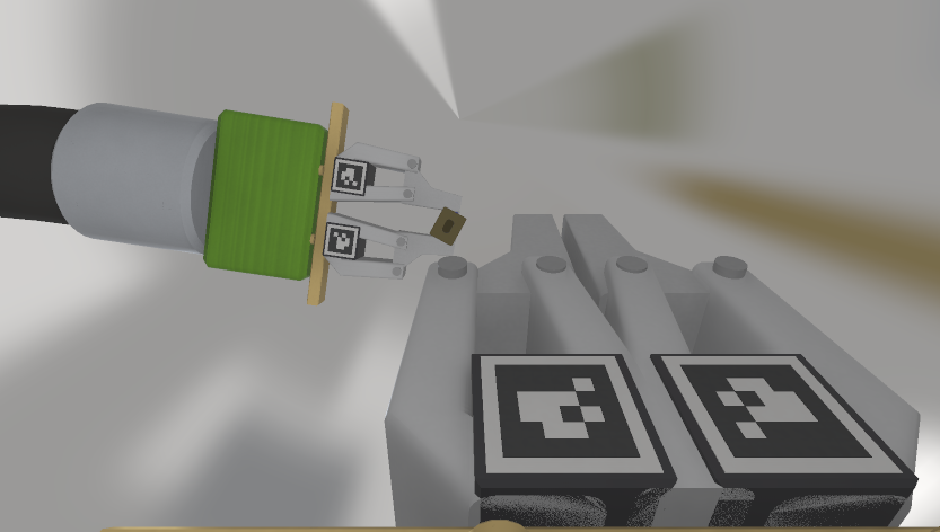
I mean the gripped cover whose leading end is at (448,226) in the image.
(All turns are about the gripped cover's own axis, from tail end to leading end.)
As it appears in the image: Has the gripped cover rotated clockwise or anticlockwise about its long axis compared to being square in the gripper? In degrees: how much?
Clockwise, 20 degrees
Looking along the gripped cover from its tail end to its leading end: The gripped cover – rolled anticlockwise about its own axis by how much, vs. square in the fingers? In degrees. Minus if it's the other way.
20
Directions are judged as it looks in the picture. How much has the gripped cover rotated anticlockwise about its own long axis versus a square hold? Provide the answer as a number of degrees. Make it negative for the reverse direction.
-20
